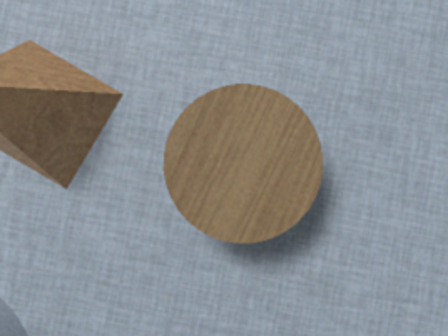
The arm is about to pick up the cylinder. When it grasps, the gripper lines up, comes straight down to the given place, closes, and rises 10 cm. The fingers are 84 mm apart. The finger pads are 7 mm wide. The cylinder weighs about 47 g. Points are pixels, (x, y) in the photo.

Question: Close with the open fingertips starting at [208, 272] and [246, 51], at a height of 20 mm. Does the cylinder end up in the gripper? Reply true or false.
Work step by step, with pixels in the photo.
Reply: Way in: clear.
The fingers overlap it by 11 mm from their tips.
Width at the pads: 55 mm
Once gripped, the pads press on it head-on.
Weight: about 47 g
Center of mass: [244, 164], 6 mm horizontally from the middle of where it's gripped
The pads can hold that.
Answer: true
